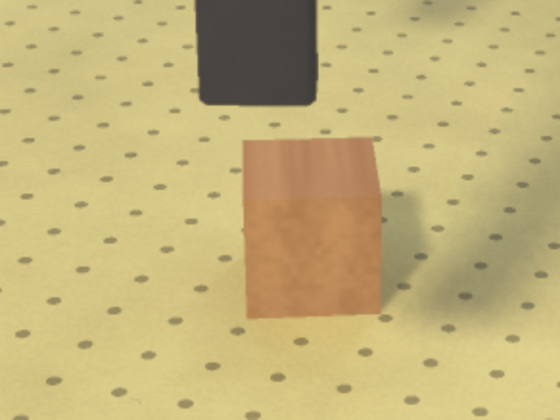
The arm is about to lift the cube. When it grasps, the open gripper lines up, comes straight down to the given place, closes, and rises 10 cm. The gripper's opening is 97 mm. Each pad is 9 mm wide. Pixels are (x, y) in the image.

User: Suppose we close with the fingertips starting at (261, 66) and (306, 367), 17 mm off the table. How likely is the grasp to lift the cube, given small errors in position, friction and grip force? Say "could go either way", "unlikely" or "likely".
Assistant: could go either way
